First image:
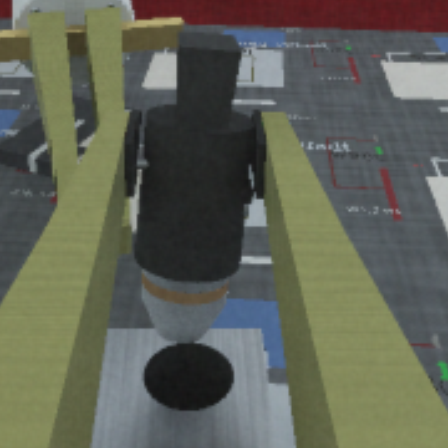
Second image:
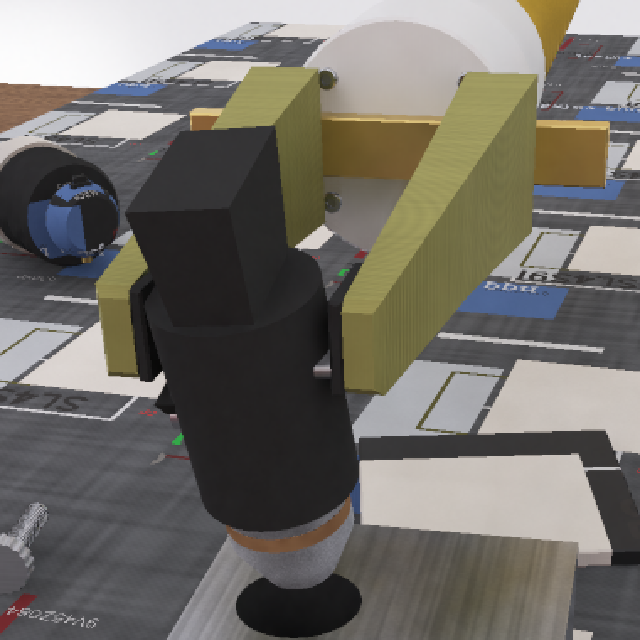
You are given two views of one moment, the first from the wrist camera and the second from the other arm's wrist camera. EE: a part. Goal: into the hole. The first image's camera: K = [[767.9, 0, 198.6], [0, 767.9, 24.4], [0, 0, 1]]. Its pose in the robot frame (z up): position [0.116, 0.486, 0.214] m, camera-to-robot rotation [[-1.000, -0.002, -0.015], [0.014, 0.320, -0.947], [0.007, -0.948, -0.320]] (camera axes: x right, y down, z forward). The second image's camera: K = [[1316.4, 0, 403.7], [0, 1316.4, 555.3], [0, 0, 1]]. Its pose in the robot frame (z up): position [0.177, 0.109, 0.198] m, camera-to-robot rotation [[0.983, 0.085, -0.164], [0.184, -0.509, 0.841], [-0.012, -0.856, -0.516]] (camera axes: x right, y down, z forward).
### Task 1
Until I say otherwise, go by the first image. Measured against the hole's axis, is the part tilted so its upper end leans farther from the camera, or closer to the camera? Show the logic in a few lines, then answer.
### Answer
Tip at [180, 329]
50 mm back along its center line: [197, 153]
If it were straight, that would be at [180, 167]
The difference has a component of 18.0 px farther from the camera
At about 1.88 px/mm, that's 18.0 / 1.88 = 9.6 mm
Its upper end leans asin(9.6 / 50) = 11° that way, so its tip points closer to the camera
Answer: farther
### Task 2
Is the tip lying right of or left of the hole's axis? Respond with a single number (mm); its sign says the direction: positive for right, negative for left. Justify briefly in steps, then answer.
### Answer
Tip at [180, 329], hole at [188, 374]
Gap along the axis ≈ 11.3 mm
Pushed straight in, it lands at [180, 363]
Its miss has a component of 8.2 px left
Scale that way ≈ 3.64 px/mm
Offset = 8.2 / 3.64 = 2.3 mm
Answer: -2.3
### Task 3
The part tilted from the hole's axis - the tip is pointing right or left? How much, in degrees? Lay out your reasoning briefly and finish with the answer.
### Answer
Tip at [180, 329]
50 mm back along its center line: [197, 153]
If it were straight, that would be at [180, 167]
The difference has a component of 17.1 px right
At about 3.87 px/mm, that's 17.1 / 3.87 = 4.4 mm
Its upper end leans asin(4.4 / 50) = 5° that way, so its tip points left
Answer: left, 5°
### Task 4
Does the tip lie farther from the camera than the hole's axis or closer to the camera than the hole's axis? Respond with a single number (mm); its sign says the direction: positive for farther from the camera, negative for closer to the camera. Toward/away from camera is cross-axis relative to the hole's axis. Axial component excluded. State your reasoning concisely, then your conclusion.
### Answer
The first image: tip at [180, 329], hole at [188, 374]
The second image: tip at [301, 565], hole at [298, 602]
Let g be the gap along the axis, d the offset away from the first image's camera, and s the offset to the right in the first image
s ≈ -2.2 mm
In the first image it looks 11.2 mm out along the axis: 0.73 g + 0.68 d = 11.2
In the second image it looks 6.9 mm out along the axis: 0.84 g - 0.52 d + 0.15 s = 6.9
Solving: g = 11.3 mm, d = 4.3 mm
Answer: 4.3
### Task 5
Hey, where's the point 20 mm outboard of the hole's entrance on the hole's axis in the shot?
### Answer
[188, 314]
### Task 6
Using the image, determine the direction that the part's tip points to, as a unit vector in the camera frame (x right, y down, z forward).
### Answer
[-0.09, 0.99, 0.13]
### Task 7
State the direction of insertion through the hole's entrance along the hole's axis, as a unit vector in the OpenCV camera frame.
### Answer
[-0.01, 0.95, 0.32]
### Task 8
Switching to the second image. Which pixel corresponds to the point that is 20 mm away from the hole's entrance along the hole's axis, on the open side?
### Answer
[293, 513]
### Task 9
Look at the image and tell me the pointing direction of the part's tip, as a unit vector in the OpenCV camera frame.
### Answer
[0.13, 0.75, 0.65]
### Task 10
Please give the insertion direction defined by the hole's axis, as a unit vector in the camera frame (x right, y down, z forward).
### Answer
[0.01, 0.86, 0.52]
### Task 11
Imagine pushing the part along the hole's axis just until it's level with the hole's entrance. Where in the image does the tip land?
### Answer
[304, 615]
